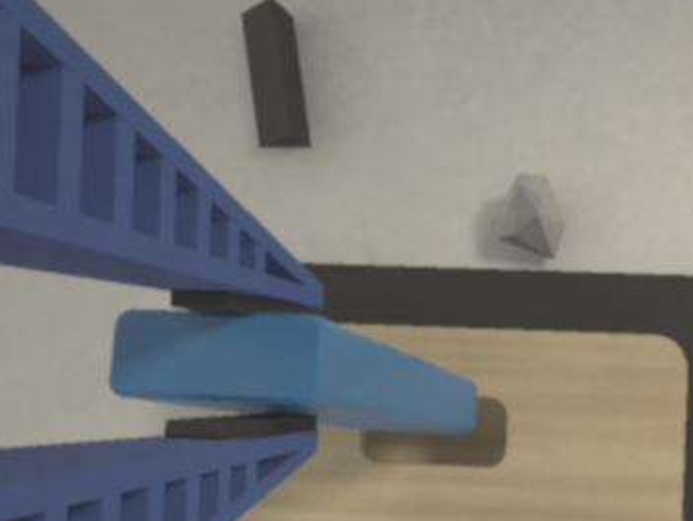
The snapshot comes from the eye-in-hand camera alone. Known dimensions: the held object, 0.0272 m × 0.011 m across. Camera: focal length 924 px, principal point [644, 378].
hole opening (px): [433, 430]
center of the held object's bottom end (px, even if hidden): [410, 404]
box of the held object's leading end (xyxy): [346, 378, 475, 430]
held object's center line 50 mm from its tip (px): [300, 376]
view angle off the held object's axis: 19°
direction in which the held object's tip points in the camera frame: [0.07, 0.11, 0.99]
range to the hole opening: 19.8 cm
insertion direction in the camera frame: [0.05, 0.01, 1.00]
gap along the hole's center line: 7.7 mm
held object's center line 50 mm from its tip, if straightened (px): [306, 411]
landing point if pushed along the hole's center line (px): [421, 403]
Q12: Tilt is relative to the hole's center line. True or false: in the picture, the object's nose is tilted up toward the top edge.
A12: False
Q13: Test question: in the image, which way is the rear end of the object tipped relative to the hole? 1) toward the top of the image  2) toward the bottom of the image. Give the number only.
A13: 1
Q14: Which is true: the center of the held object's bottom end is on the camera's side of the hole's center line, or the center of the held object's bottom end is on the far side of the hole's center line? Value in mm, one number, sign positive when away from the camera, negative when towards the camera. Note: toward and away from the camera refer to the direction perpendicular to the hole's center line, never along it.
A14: +1.7
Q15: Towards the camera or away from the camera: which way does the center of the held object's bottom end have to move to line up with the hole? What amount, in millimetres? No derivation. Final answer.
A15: towards, 1.7 mm
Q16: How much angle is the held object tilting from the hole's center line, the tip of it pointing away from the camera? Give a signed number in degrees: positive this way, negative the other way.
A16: 0
